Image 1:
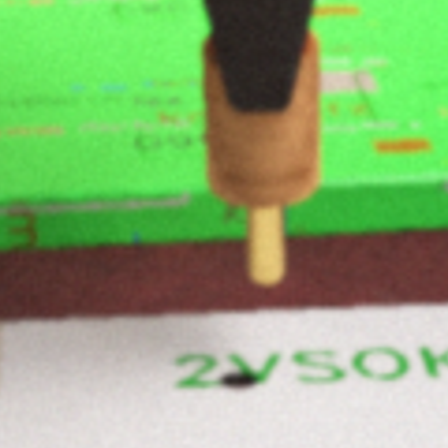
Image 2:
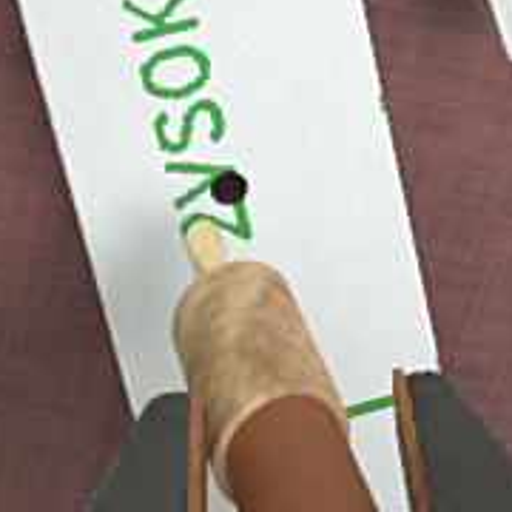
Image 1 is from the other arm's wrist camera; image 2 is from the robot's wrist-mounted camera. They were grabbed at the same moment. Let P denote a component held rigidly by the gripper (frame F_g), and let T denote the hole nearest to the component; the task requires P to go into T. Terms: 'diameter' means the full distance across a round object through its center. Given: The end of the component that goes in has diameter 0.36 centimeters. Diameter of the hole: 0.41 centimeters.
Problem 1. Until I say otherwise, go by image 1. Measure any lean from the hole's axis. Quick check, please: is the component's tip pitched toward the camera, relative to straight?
No
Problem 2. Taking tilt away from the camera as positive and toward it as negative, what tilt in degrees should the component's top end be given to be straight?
+10°
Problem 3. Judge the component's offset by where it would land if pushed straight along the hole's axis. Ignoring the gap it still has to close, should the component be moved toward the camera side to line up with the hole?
Yes
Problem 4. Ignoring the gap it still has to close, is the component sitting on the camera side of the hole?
No
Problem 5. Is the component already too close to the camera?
No
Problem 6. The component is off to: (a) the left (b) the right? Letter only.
b
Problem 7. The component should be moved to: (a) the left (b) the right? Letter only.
a
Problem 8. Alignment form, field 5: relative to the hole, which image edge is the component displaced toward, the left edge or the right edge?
Right edge
